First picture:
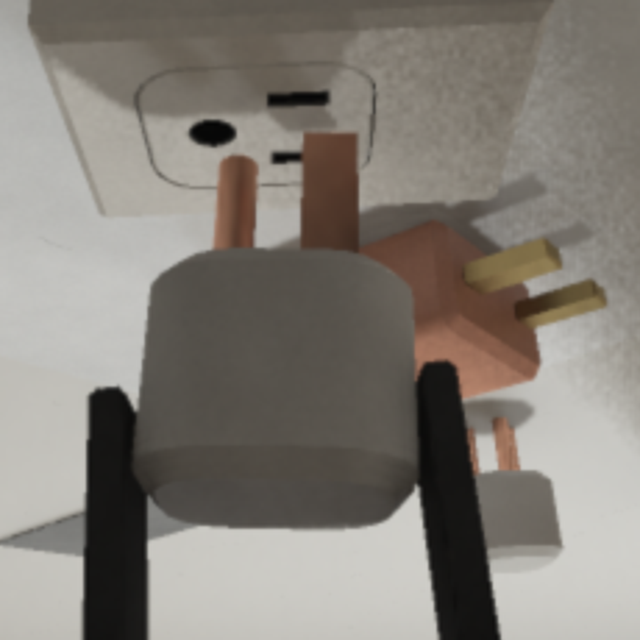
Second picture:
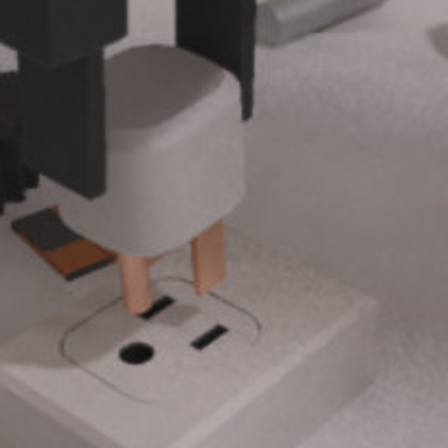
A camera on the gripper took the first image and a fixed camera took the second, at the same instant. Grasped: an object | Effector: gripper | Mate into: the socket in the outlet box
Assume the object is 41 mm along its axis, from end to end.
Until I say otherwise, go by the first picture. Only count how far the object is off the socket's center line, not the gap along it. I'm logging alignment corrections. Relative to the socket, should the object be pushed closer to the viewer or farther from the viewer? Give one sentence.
It should be pushed farther from the viewer.
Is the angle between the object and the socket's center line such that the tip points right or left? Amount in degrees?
Right, 4°
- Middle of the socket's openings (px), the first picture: (258, 131)
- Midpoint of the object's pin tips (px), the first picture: (287, 163)
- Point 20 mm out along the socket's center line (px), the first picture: (263, 272)
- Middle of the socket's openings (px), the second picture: (161, 336)
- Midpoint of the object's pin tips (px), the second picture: (162, 288)
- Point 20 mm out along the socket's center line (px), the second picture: (157, 240)
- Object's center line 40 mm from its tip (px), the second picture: (143, 90)
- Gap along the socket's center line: 6.9 mm
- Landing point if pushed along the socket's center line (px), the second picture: (163, 320)
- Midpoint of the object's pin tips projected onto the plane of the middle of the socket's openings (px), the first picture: (285, 116)
